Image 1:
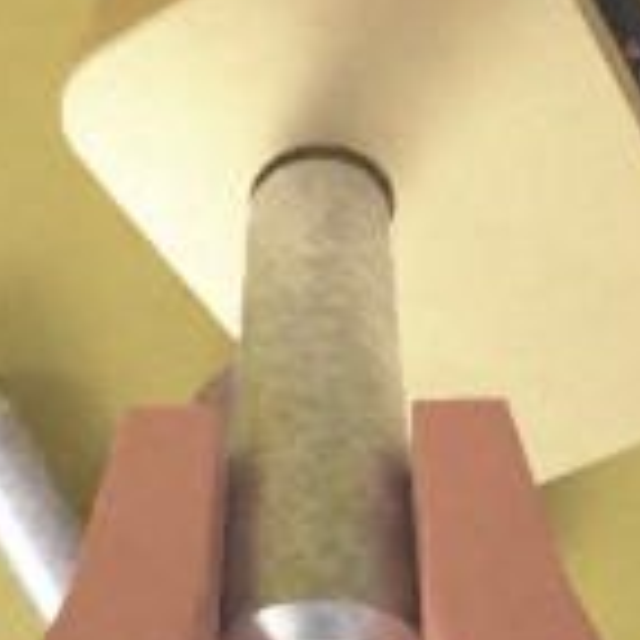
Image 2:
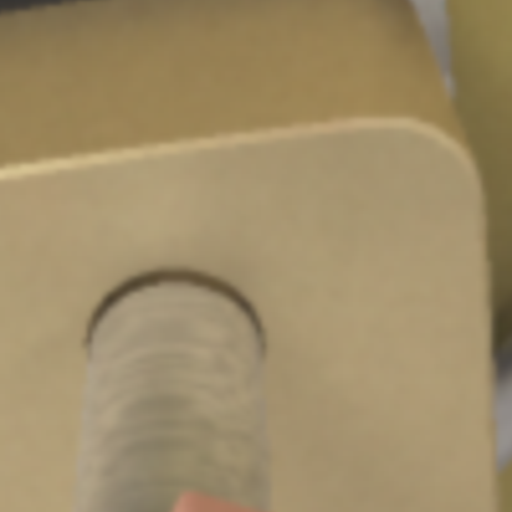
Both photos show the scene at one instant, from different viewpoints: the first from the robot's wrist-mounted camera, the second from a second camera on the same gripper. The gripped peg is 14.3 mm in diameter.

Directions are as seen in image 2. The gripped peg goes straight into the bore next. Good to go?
Yes. It's lined up and straight, so guide it straight in.
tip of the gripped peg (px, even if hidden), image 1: (318, 207)
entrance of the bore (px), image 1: (321, 205)
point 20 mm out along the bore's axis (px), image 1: (320, 332)
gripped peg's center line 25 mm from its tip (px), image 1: (319, 370)
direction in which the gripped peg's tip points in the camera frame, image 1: [-0.03, -0.59, 0.81]
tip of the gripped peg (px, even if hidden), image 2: (176, 344)
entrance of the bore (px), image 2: (175, 346)
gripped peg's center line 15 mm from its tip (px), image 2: (173, 454)
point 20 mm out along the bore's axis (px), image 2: (170, 496)
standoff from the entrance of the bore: 0.2 mm
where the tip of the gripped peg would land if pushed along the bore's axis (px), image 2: (176, 343)
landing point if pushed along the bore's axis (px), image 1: (318, 206)

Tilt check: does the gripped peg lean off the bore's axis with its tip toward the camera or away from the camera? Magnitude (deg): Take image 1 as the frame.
0.4 degrees away
